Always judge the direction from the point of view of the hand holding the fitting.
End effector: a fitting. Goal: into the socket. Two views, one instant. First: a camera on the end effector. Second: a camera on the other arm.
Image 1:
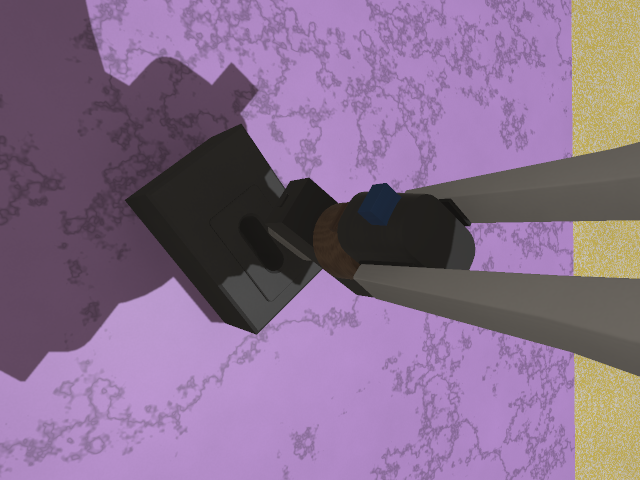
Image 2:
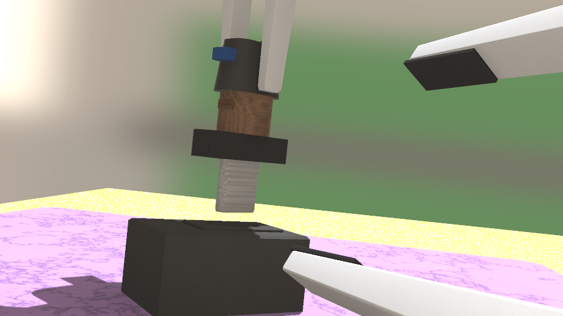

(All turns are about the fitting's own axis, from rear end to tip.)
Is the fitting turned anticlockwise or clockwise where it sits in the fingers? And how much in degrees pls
Anticlockwise, 3.8°
